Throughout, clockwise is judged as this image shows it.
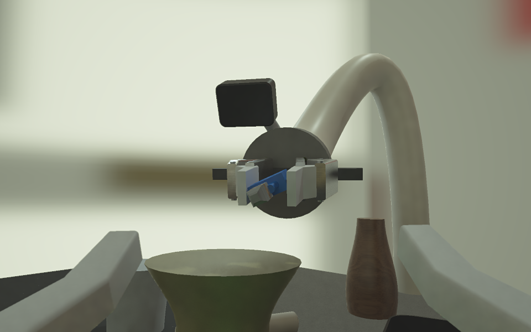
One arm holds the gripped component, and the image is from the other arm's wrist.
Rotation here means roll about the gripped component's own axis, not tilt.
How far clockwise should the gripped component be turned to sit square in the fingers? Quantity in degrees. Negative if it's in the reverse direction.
24.0
